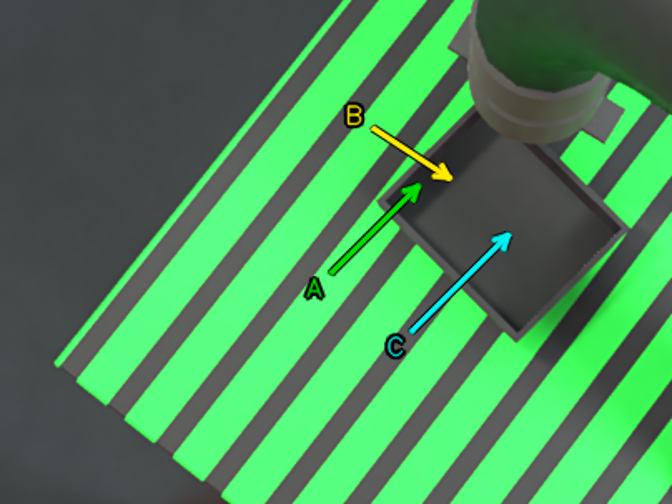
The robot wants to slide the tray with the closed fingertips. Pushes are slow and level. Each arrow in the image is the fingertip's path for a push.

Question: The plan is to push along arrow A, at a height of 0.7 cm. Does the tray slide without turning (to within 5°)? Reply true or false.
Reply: false
